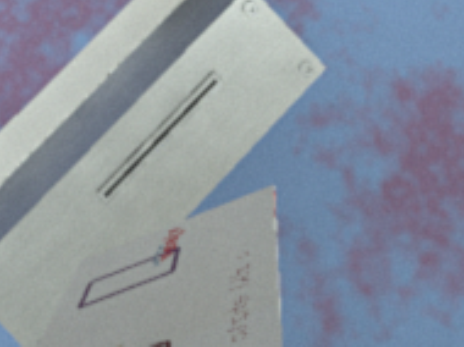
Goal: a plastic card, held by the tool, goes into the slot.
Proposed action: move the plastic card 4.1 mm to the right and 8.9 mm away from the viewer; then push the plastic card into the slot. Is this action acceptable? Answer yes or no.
No. Tilt the plastic card's tail end 14 degrees to the right and 12 degrees away from the viewer, pivoting on its leading end. Roll it 19 degrees anticlockwise, as seen from its tail end. Then make that move, and guide it straight in.

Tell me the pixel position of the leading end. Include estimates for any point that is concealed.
(176, 224)

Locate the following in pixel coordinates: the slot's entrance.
(161, 137)

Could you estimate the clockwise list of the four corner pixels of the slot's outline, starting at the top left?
(213, 79), (216, 83), (107, 196), (104, 193)

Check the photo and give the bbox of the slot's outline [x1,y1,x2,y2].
[104, 79, 216, 196]

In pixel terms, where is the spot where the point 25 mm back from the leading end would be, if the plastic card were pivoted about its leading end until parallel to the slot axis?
(197, 289)

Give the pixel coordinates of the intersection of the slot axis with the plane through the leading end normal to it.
(203, 252)

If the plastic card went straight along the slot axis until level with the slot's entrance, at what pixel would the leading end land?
(141, 117)
